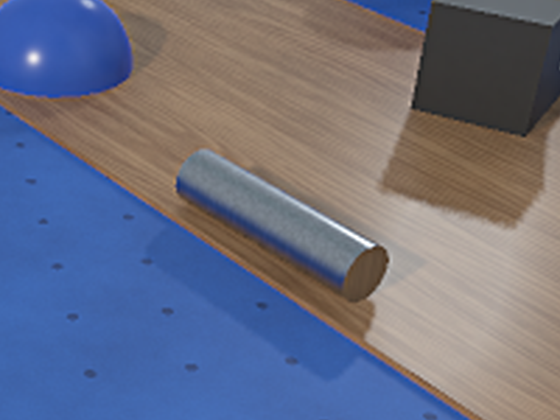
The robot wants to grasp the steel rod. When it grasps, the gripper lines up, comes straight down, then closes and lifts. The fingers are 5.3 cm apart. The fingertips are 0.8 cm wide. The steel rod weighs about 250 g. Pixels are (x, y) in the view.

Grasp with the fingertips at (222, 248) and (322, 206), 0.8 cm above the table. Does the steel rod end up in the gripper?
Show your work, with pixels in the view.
Way in: clear.
The fingers overlap it by 1.4 cm from their tips.
Width at the pads: 2.1 cm
Once gripped, the pads press on it head-on.
Weight: about 250 g
Center of mass: (276, 221), 0.2 cm horizontally from the middle of where it's gripped
The pads can hold that.
Answer: Yes
